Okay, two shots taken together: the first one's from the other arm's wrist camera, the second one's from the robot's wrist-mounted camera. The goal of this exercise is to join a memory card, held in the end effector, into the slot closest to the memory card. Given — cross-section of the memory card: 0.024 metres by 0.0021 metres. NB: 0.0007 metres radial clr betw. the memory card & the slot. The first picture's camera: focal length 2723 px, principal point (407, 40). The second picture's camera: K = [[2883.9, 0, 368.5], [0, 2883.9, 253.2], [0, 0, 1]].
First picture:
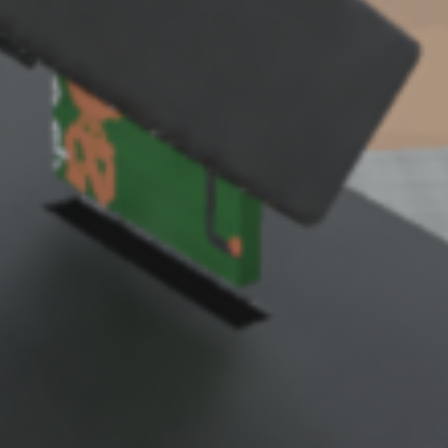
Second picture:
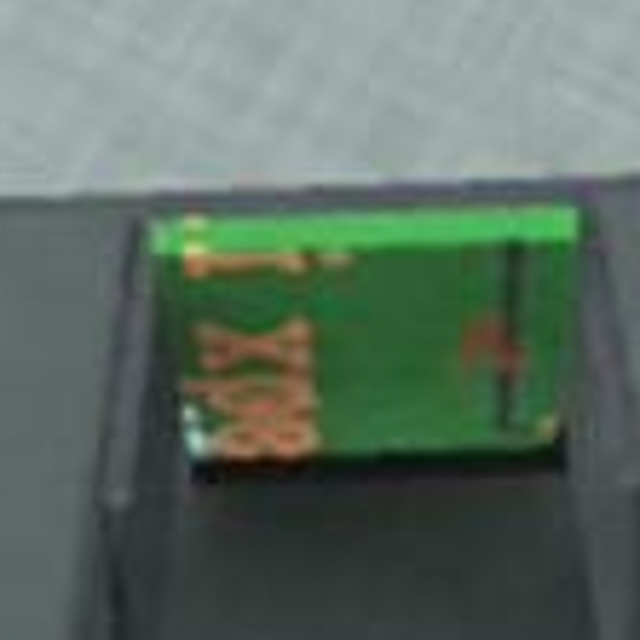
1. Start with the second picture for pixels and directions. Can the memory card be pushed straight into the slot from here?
Yes. It's lined up and straight, so push it straight in.
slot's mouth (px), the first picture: (154, 258)
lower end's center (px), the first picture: (153, 227)
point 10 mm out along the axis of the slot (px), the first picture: (155, 143)
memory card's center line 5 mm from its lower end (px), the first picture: (153, 170)
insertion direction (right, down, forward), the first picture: [-0.04, 0.92, 0.39]
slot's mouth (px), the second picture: (380, 454)
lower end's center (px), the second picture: (373, 437)
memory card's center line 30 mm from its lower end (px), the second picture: (366, 243)
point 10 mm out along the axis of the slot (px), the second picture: (379, 397)
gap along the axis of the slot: 2 mm
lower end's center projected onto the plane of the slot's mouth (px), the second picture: (373, 451)
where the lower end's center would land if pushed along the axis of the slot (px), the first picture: (153, 255)
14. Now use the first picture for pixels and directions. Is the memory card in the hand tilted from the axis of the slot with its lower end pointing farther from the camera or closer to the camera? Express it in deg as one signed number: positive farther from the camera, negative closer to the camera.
0.2
